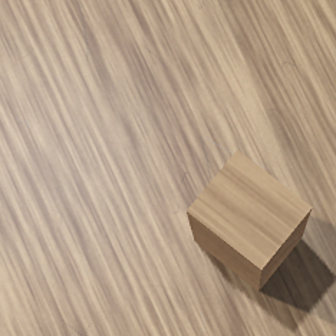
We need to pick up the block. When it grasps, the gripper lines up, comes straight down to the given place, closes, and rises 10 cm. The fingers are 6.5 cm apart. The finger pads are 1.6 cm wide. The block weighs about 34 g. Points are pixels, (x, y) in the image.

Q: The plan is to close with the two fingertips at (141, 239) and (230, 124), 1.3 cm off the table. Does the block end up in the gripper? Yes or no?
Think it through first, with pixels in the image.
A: Way in: clear.
Between the pads: nothing. They close 0.8 cm to the side of it.
Answer: No
